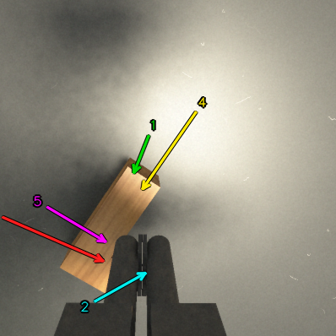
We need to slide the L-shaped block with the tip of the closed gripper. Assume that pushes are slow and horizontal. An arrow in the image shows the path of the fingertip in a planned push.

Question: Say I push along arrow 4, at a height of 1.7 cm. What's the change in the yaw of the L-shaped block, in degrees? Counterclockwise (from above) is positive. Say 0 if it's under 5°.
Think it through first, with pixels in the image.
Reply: The push goes from (195, 112) to (142, 188).
In the image, it goes mostly down.
The center of mass is at (112, 230).
The push's line passes through the center of mass.
Pushing down, through the center of mass, slides it with almost no turn.
Answer: 0
